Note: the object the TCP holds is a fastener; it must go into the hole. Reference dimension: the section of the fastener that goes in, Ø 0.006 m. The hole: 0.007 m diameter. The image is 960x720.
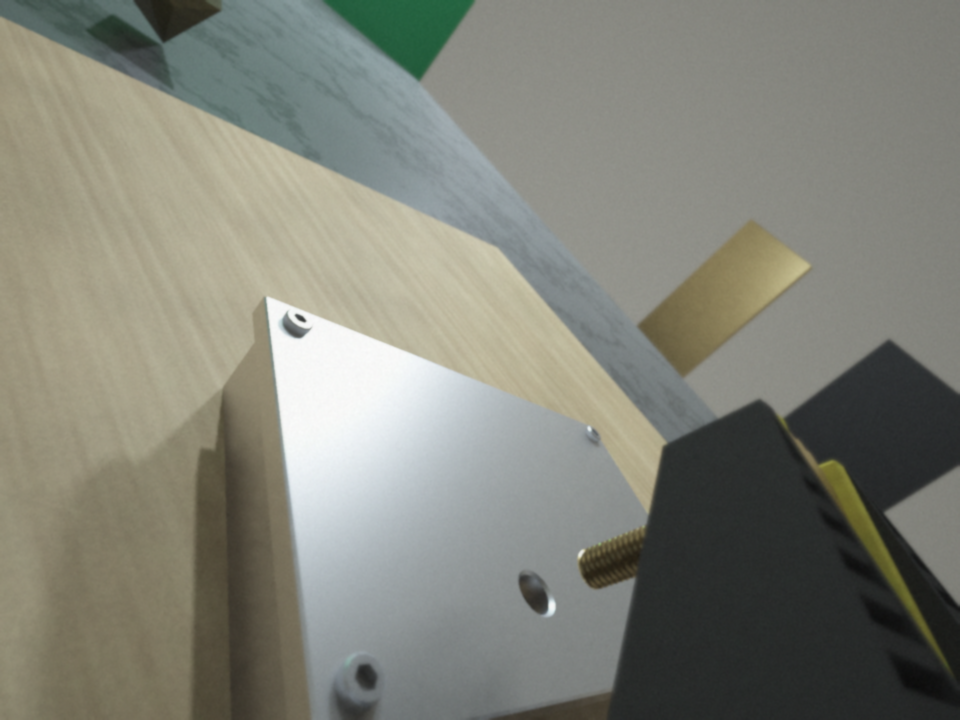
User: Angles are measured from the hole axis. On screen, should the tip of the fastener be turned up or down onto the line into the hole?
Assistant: down
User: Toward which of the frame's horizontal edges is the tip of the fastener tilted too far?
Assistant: Toward the top edge
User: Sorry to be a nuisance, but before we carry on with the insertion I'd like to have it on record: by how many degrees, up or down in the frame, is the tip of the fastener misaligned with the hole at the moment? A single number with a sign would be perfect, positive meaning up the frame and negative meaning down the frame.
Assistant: +12°
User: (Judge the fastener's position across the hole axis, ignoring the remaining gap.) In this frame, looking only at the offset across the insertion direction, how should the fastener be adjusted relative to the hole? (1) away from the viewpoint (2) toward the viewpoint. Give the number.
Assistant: 1
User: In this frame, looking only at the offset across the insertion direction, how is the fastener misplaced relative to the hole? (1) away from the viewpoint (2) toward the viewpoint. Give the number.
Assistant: 2
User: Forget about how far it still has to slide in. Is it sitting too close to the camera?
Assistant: Yes
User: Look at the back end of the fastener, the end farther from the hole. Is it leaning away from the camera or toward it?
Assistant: Toward it
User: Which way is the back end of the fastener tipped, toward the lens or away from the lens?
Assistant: Toward the lens
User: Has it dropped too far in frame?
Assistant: Yes
